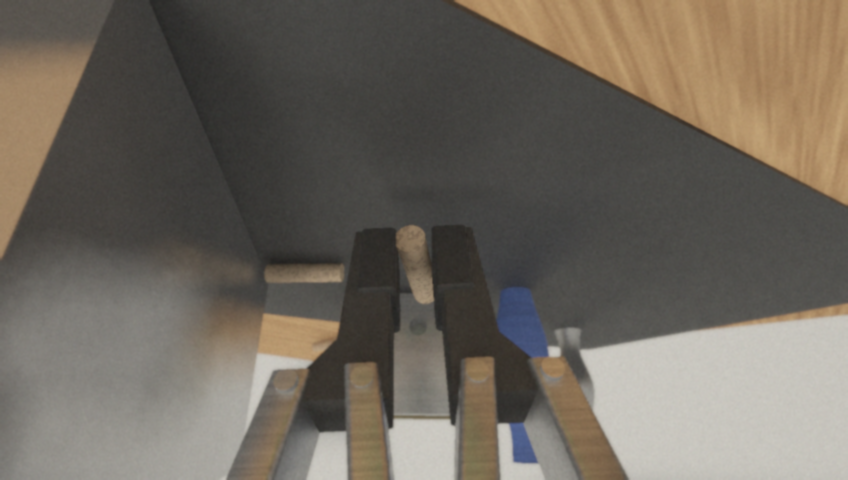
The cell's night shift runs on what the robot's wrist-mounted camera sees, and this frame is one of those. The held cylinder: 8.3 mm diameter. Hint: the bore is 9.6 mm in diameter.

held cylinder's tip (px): (425, 292)
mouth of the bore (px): (418, 326)
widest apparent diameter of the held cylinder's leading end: 24 px
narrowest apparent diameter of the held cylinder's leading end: 22 px
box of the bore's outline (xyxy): [409, 317, 427, 335]
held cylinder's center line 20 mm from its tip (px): (417, 264)
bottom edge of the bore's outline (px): (418, 335)
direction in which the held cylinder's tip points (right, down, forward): [0.14, 0.52, 0.85]

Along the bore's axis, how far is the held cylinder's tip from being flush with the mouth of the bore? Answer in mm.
Hard to tell from nearly end-on: roughly 66 to 89 mm. A side view would help.
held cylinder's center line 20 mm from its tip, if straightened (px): (426, 272)
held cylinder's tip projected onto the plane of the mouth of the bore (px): (424, 339)
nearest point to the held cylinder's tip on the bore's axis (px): (416, 273)

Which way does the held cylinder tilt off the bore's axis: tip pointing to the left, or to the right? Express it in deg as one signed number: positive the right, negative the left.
8

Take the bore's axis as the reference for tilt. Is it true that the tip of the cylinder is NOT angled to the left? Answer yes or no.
yes

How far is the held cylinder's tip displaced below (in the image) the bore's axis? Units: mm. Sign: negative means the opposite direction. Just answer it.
6.7

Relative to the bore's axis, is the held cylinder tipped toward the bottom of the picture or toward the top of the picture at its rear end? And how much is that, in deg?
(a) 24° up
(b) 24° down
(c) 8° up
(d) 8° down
c

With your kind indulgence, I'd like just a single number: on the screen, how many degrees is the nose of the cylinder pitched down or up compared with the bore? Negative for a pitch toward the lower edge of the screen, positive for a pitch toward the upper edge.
-8°
